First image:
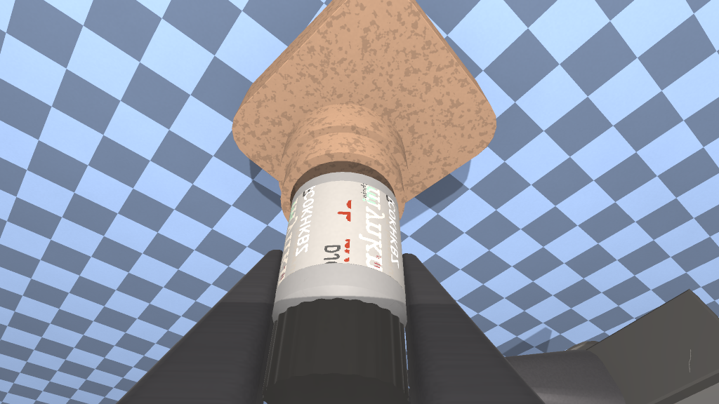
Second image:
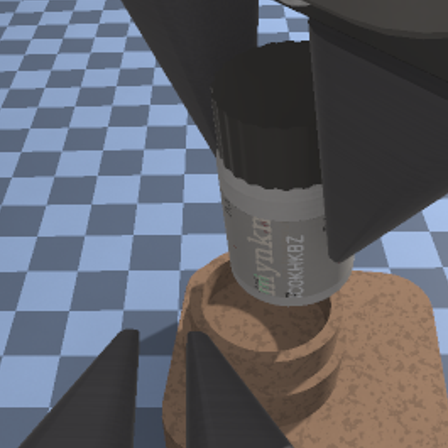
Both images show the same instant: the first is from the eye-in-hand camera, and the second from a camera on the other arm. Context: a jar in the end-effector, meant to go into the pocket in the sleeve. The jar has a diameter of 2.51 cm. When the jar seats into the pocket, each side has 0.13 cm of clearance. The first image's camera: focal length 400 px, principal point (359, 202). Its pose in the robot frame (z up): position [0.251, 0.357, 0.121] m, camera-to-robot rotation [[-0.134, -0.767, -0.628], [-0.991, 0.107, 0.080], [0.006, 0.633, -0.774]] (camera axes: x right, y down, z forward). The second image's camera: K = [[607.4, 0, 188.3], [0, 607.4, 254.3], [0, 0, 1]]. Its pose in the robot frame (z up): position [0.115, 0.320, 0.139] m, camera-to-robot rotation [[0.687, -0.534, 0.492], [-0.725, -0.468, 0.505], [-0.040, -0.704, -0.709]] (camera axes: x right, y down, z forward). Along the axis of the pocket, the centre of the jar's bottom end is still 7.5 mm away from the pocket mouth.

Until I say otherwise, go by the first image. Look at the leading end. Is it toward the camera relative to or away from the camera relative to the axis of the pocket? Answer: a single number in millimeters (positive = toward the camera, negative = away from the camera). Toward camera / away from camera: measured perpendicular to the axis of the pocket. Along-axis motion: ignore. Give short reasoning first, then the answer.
The first image: leading end at (345, 205), pocket at (343, 204)
The second image: leading end at (291, 263), pocket at (265, 298)
Let g be the gap along the axis, d the offset away from the first image's camera, and s the offset to the right in the first image
s ≈ 0.6 mm
In the first image it looks 0.1 mm out along the axis: 0.64 g + 0.77 d = 0.1
In the second image it looks 7.8 mm out along the axis: 0.65 g - 0.53 d - 0.54 s = 7.8
Solving: g = 7.5 mm, d = -6.1 mm
=> 6.1
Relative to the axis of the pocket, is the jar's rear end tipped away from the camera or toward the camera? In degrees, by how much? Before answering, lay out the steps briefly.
If it were straight, the jar would be seen about 40° from end-on
It's seen about 47° from end-on
Its rear end leans 47 - 40 = 7° away from the camera, so its leading end points toward the camera
=> Away, 7°
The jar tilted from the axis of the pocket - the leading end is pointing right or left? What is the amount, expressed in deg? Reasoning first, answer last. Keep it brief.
Leading end at (345, 205)
30 mm back along its center line: (339, 321)
If it were straight, that would be at (342, 311)
The difference has a component of 1.8 px left
At about 5.43 px/mm, that's 1.8 / 5.43 = 0.3 mm
Its rear end leans asin(0.3 / 30) = 1° that way, so its leading end points right
=> Right, 1°
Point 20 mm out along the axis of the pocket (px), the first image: (340, 261)
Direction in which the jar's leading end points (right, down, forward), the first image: [0.01, -0.72, 0.69]
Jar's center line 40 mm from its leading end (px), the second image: (287, 102)
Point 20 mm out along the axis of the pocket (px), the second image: (270, 230)
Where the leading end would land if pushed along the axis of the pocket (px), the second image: (288, 287)
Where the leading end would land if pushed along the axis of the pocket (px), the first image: (346, 186)
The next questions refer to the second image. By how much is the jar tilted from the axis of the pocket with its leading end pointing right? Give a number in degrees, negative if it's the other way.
5
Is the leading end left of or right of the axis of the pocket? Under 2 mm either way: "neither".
Right
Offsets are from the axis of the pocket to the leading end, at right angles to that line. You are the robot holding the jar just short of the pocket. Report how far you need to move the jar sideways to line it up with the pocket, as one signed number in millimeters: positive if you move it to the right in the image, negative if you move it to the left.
-4.7 mm
